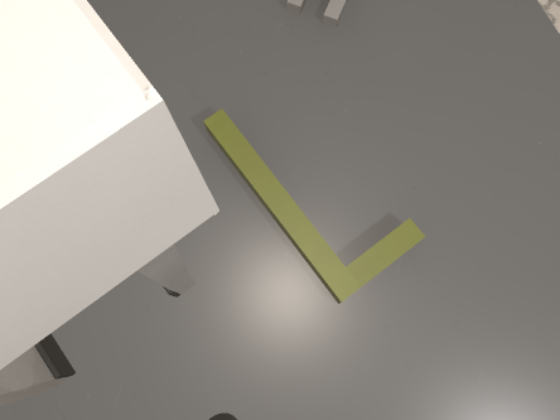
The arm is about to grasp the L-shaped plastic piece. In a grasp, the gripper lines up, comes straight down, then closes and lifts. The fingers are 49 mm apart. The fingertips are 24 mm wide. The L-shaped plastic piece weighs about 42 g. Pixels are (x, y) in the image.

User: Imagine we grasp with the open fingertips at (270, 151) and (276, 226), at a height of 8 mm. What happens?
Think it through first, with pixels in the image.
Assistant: Way in: a finger hits the L-shaped plastic piece at (251, 146).
Answer: A finger hits the L-shaped plastic piece on the way in.
